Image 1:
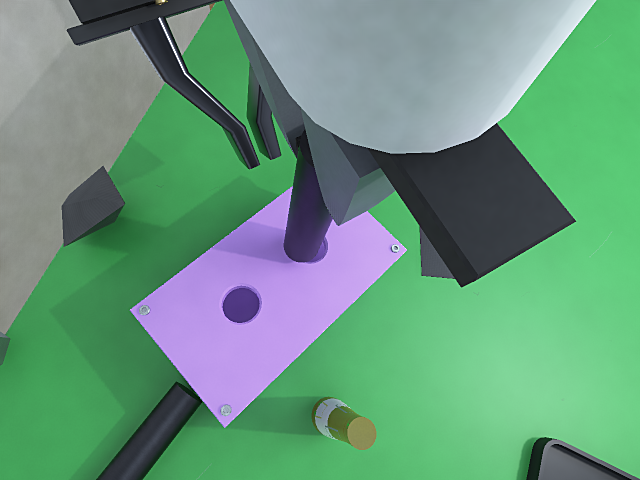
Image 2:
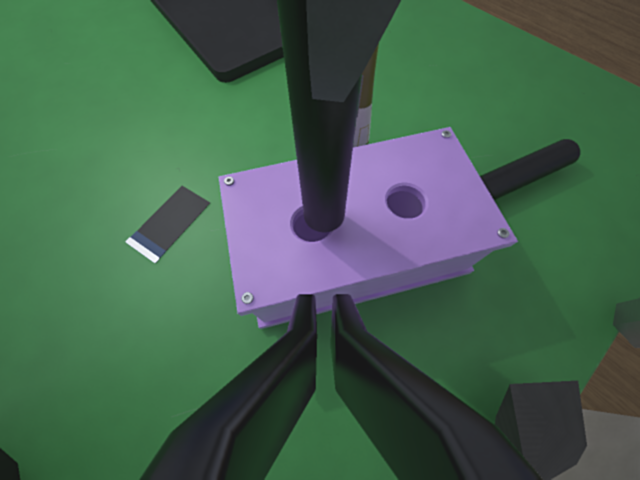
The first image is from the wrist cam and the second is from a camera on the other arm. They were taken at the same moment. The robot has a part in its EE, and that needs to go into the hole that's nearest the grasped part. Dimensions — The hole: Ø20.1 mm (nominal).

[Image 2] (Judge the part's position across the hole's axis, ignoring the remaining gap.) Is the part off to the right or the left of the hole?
It's off to the right.

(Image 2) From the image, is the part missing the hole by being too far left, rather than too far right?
No

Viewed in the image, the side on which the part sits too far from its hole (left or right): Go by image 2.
Right

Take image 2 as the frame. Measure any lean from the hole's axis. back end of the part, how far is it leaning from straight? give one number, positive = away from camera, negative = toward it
+2°
